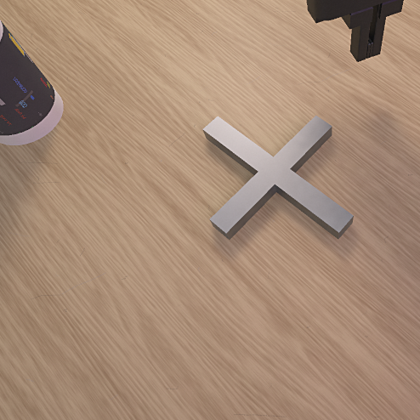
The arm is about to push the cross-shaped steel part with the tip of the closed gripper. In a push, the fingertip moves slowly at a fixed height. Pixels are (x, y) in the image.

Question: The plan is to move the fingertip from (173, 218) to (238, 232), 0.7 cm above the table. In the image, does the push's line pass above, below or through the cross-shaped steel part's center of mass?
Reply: Below it

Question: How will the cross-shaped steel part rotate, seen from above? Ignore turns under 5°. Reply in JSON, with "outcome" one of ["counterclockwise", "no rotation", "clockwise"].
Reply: {"outcome": "counterclockwise"}
